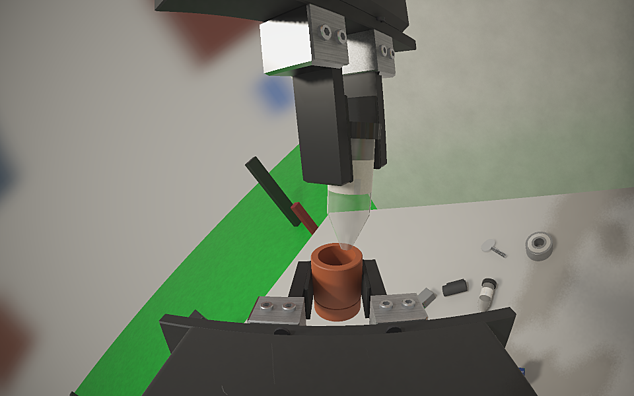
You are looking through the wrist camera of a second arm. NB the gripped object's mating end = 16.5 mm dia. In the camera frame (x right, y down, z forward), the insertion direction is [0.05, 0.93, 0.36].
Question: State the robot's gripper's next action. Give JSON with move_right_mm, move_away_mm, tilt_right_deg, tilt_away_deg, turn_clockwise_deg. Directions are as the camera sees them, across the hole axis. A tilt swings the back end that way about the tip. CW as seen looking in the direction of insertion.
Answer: {"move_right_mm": -4.0, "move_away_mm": 12.3, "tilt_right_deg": -4, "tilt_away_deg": -6, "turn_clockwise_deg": 0}
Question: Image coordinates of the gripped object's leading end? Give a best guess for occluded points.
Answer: (346,248)
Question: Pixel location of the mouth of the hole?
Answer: (336,255)
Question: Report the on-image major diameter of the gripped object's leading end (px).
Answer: 10 px
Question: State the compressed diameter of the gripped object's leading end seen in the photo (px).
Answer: 4 px
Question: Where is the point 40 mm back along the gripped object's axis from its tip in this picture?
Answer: (351,146)
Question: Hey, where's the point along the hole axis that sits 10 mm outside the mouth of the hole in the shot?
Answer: (336,235)
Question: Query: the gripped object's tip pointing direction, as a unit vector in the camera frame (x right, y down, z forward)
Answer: [-0.03, 0.97, 0.26]
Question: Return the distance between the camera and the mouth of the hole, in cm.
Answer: 12.9 cm
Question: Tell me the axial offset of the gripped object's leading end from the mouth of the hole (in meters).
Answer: 0.0109 m
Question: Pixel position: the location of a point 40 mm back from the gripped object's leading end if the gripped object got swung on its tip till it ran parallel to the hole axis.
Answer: (344,147)
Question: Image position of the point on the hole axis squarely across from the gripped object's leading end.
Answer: (336,233)
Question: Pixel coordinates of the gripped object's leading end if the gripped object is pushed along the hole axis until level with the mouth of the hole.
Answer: (346,270)
